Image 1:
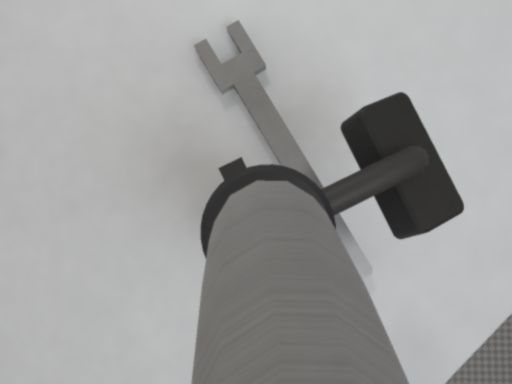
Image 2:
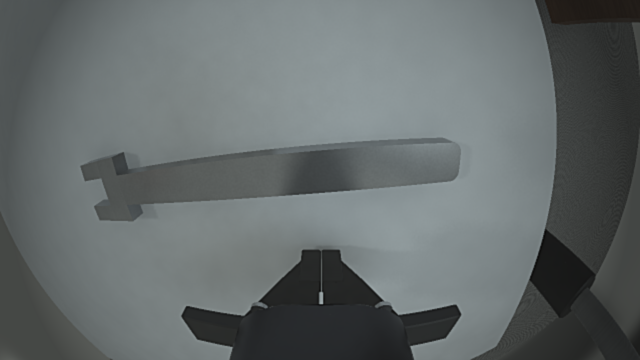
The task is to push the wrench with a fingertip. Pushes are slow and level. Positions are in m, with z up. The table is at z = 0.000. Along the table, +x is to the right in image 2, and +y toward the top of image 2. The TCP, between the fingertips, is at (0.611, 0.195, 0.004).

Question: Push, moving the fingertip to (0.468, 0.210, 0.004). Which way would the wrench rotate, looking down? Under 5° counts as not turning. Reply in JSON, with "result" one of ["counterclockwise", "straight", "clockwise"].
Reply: {"result": "straight"}

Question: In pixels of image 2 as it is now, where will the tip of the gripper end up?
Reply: (103, 213)
